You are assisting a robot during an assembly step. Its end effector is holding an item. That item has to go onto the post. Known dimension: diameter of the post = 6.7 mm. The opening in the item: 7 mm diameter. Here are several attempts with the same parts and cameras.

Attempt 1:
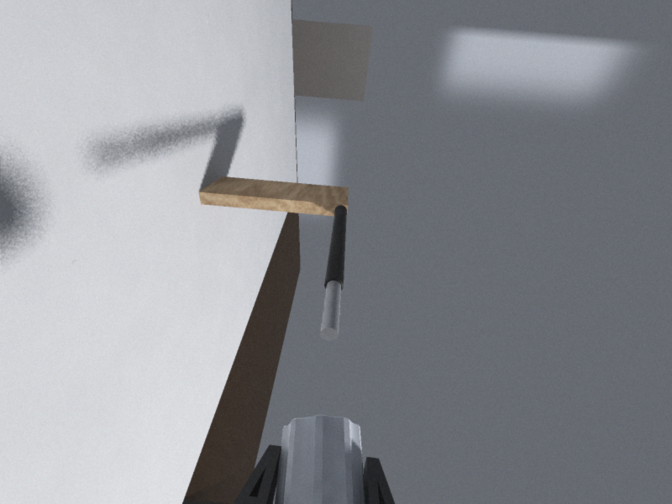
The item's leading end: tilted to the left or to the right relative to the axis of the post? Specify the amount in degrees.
5 degrees left
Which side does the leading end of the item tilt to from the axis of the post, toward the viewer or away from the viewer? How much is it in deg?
10 degrees toward
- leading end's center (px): (321, 428)
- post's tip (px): (329, 334)
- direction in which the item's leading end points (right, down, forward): [-0.02, -0.65, 0.76]

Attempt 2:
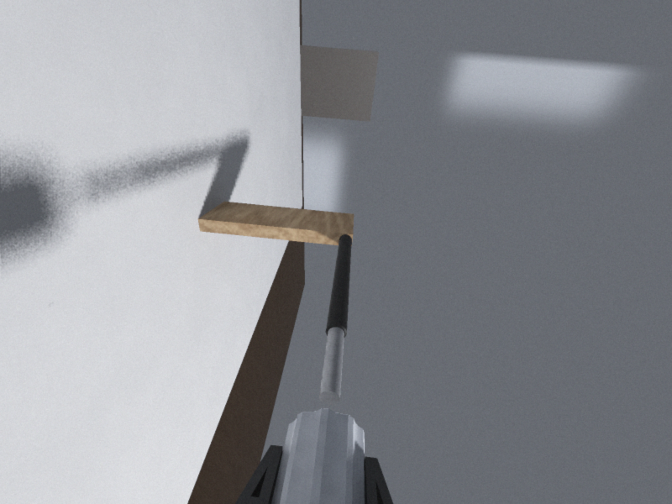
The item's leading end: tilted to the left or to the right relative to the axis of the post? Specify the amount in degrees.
0 degrees
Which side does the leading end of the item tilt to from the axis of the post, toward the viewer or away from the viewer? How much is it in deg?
0 degrees
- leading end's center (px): (326, 431)
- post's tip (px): (329, 398)
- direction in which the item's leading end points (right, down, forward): [0.07, -0.46, 0.89]

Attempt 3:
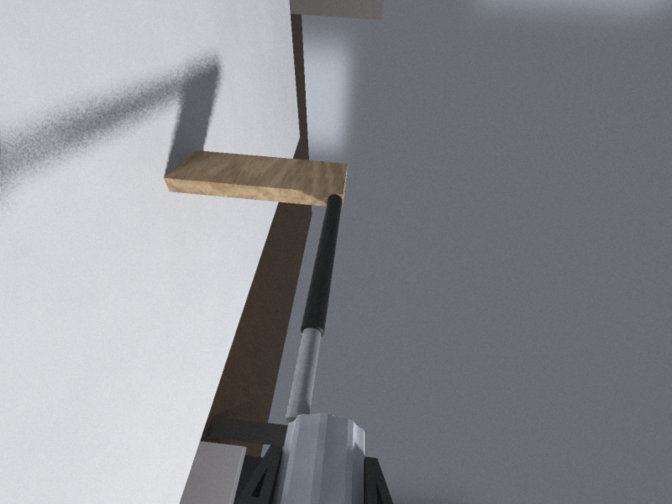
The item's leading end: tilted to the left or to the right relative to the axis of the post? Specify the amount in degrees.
0 degrees
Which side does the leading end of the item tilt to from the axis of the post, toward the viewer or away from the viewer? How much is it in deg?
5 degrees away
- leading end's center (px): (326, 429)
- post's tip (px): (296, 420)
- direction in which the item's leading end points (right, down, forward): [0.08, -0.60, 0.80]

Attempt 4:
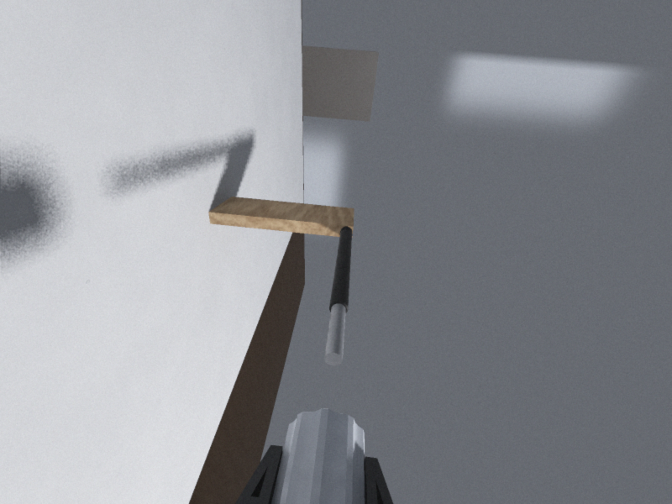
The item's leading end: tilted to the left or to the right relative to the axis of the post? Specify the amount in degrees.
0 degrees
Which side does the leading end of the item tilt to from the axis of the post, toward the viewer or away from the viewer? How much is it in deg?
0 degrees
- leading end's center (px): (326, 431)
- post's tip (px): (333, 359)
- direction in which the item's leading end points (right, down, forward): [0.07, -0.46, 0.89]
